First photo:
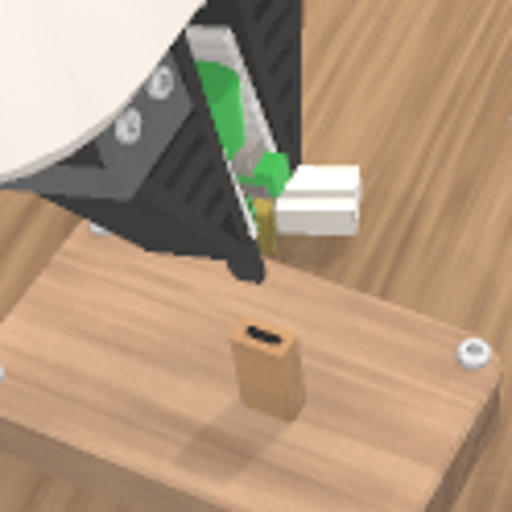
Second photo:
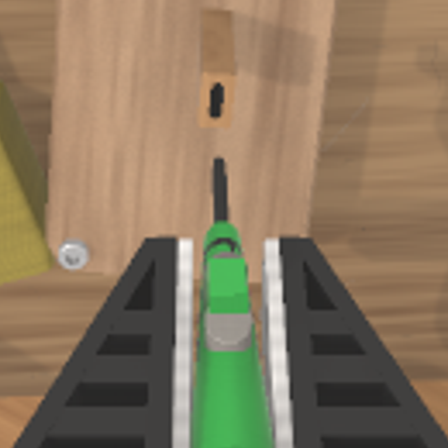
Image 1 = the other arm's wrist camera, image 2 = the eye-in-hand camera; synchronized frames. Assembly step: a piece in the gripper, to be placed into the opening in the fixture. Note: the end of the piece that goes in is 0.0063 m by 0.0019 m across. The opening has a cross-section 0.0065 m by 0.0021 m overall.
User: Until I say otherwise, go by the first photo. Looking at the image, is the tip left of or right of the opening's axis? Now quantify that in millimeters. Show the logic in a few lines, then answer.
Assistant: Tip at x=250, y=278, opening at x=263, y=336
Gap along the axis ≈ 13.8 mm
Pushed straight in, it lands at x=259, y=335
Its miss has a component of 3.9 px left
Scale that way ≈ 6.35 px/mm
Offset = 3.9 / 6.35 = 0.6 mm
Answer: left, 0.6 mm
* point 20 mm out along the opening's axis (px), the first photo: x=250, y=252
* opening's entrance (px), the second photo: x=216, y=101
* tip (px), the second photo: x=218, y=169
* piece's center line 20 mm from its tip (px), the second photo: x=225, y=304
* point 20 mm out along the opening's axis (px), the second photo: x=218, y=199
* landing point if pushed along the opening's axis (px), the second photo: x=217, y=104
